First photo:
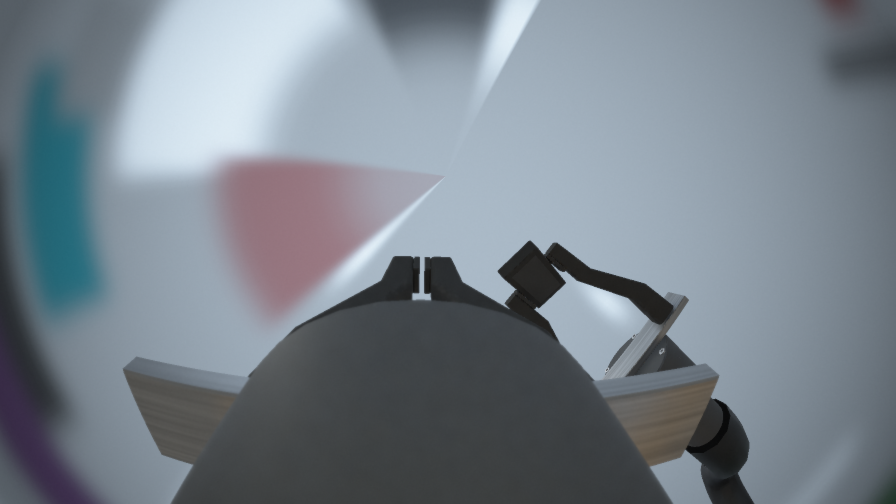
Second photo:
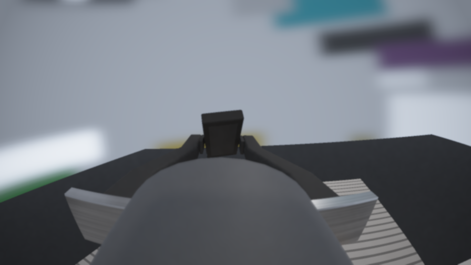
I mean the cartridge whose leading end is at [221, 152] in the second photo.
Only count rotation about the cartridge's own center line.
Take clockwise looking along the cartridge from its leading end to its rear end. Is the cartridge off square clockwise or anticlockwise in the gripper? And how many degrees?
clockwise, 9 degrees

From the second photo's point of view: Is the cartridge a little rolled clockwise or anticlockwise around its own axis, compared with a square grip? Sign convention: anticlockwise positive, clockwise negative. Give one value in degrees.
9
